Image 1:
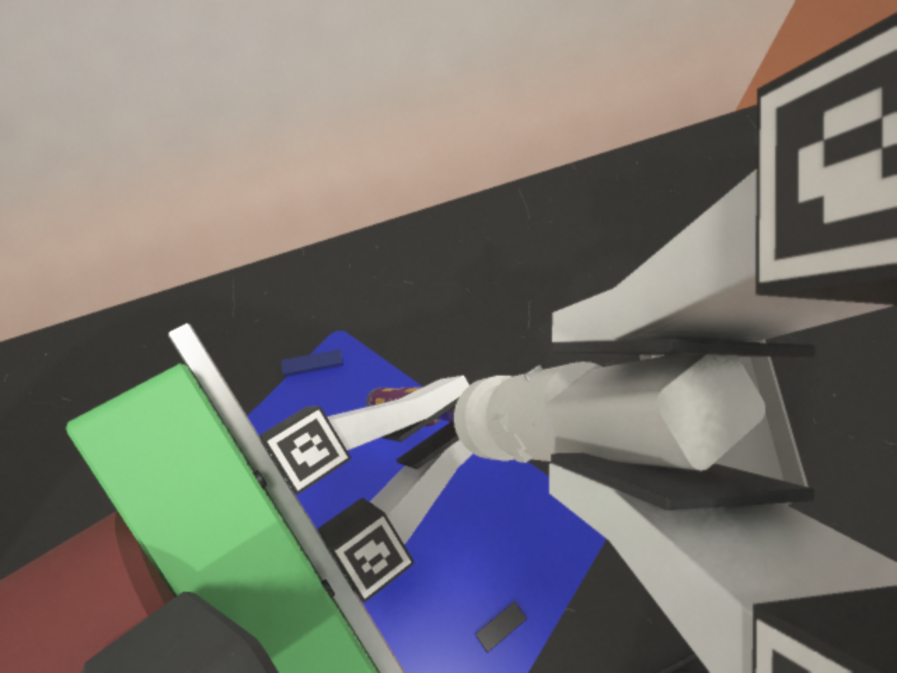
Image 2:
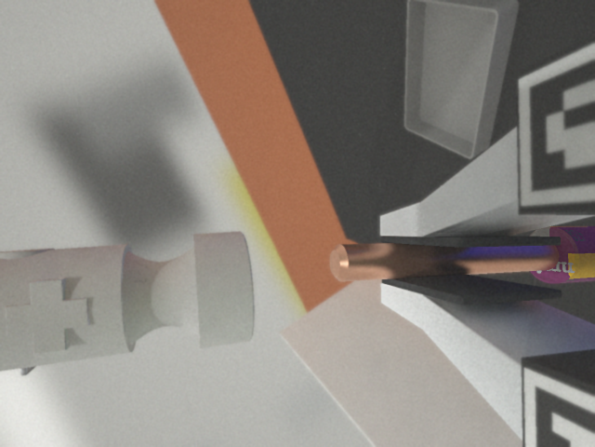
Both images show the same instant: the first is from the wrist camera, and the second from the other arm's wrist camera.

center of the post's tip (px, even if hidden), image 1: (484, 413)
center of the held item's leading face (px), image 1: (491, 418)
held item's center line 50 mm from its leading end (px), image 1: (610, 411)
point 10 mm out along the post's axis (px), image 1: (497, 415)
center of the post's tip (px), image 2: (334, 262)
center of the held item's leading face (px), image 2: (245, 285)
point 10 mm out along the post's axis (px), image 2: (288, 264)
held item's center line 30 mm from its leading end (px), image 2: (50, 305)
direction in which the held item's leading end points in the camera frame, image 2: [0.96, -0.06, 0.28]
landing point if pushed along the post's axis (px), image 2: (345, 279)
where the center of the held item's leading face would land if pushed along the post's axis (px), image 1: (465, 414)

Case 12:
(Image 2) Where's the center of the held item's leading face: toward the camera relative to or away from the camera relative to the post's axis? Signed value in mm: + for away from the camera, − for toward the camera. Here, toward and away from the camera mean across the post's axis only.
-4.5

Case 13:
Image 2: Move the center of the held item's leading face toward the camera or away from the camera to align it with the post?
away

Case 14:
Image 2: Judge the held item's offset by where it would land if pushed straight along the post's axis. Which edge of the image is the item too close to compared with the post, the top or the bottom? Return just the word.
bottom

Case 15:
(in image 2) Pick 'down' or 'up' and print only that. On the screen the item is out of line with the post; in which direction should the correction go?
up

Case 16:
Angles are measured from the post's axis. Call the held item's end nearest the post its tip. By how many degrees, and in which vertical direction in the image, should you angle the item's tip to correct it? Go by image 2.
3.0° down

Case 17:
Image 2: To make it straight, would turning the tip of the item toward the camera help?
No

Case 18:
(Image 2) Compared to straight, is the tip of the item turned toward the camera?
Yes

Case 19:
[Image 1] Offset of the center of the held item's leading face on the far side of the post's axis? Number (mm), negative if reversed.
-5.6

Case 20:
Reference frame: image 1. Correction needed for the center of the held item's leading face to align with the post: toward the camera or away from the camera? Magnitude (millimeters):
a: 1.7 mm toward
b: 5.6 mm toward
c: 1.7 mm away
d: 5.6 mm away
d

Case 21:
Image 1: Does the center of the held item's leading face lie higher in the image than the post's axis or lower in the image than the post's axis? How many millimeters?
lower, 0.8 mm

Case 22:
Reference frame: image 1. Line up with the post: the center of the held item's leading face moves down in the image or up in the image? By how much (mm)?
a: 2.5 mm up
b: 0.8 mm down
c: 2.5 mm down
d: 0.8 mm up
d
